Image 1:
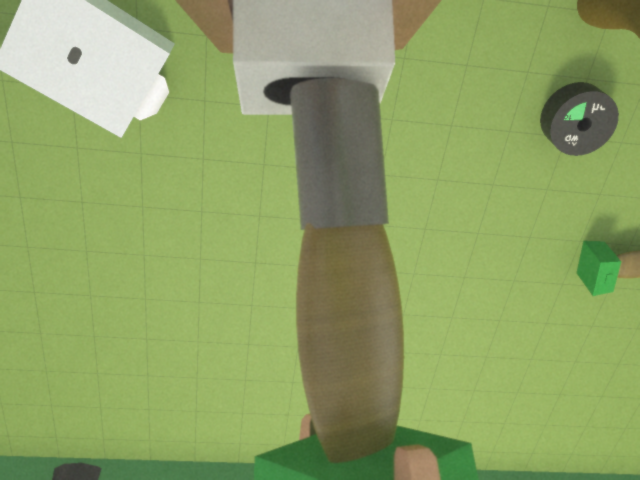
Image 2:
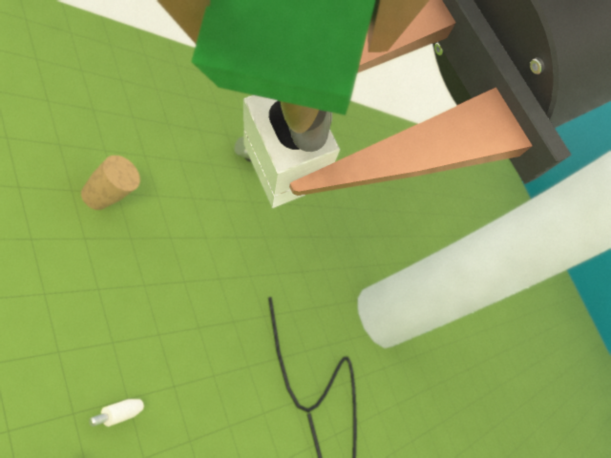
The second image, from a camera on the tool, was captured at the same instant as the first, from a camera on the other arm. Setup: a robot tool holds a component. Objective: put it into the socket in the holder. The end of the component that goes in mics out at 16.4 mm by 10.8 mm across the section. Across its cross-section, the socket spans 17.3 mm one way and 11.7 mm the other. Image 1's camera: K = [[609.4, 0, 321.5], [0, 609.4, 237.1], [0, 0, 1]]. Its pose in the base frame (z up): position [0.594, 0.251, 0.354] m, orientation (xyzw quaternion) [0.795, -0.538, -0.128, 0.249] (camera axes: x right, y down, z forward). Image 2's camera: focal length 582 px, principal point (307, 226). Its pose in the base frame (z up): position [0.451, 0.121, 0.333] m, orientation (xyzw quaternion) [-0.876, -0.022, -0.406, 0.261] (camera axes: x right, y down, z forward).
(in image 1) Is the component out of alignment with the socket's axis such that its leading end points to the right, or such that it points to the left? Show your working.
Leading end at (335, 88)
50 mm back along its center line: (357, 384)
If it were straight, that would be at (344, 394)
The difference has a component of 15.8 px to the right
At about 6.27 px/mm, that's 15.8 / 6.27 = 2.5 mm
Its rear end leans asin(2.5 / 50) = 3° that way, so its leading end points to the left
Answer: left
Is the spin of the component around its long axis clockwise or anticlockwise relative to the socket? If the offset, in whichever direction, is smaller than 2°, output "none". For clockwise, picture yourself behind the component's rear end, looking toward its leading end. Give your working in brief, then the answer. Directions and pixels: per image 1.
Across its leading end, its midline runs from (300, 83) to (366, 92)
Matched to the socket, that would run from (289, 90) to (380, 85)
So it's rolled about 38° clockwise
Answer: clockwise
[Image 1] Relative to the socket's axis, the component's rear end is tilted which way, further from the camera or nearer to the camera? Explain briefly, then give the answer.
If it were straight, the component would be seen about 64° from end-on
It's seen about 76° from end-on
Its rear end leans 76 - 64 = 12° further from the camera, so its leading end points nearer to the camera
Answer: further
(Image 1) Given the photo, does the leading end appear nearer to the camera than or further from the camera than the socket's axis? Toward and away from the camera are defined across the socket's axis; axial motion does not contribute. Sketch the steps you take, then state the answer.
Image 1: leading end at (335, 88), socket at (312, 92)
Image 2: leading end at (312, 126), socket at (291, 123)
Let g be the gap along the axis, d the offset away from image 1's camera, and s the offset to the right in image 1
s ≈ 4.0 mm
In image 1 it looks -0.6 mm out along the axis: 0.9 g + 0.43 d - 0.01 s = -0.6
In image 2 it looks 6.2 mm across the axis (right is positive): -0.79 d + 0.61 s = 6.2
Solving: g = 1.7 mm, d = -4.8 mm
Answer: nearer
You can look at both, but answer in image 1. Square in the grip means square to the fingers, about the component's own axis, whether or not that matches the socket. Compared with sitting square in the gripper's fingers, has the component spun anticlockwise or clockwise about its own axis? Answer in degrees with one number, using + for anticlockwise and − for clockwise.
-15
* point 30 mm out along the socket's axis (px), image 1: (315, 259)
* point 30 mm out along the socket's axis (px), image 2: (300, 73)
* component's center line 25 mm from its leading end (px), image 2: (307, 98)
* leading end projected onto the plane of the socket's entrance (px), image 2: (311, 128)
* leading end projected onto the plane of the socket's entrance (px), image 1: (334, 79)
